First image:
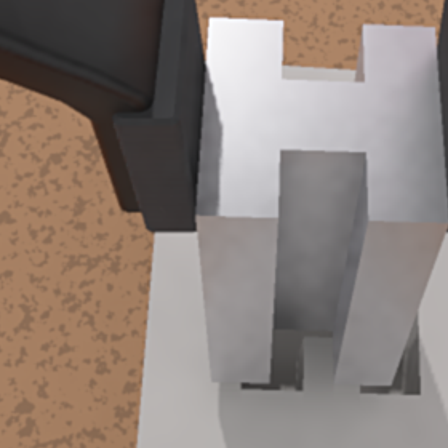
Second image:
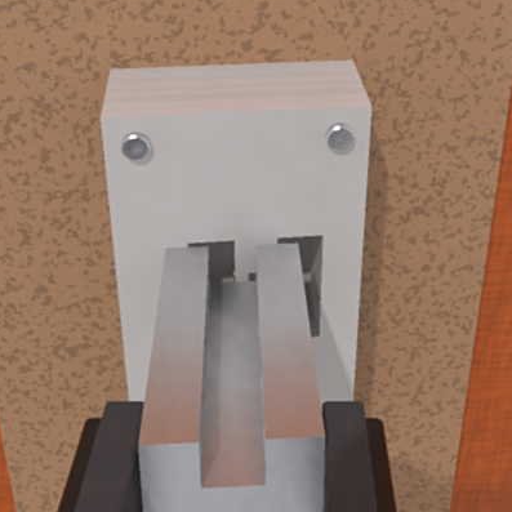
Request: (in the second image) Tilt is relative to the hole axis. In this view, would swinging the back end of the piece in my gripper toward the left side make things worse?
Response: Yes
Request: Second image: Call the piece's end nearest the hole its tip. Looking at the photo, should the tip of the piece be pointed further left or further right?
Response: It should be pointed further left.
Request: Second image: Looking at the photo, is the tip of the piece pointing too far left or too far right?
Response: It's pointing too far right.
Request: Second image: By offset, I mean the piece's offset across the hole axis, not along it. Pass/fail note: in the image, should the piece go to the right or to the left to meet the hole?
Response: To the right
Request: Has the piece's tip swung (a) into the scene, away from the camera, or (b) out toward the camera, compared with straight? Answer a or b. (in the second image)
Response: a
